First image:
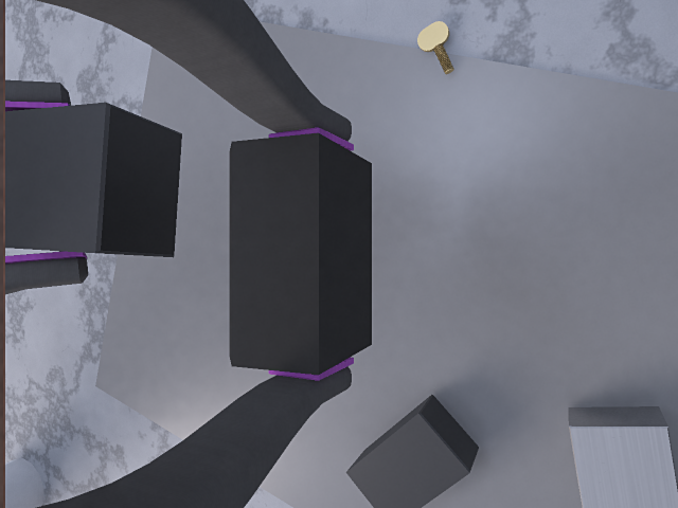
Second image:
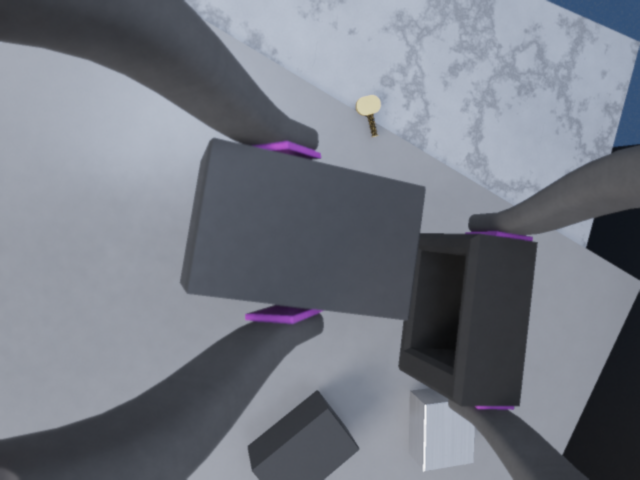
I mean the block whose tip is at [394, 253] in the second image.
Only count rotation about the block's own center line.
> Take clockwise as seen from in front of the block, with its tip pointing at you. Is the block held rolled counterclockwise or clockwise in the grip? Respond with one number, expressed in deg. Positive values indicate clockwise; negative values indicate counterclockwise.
+2
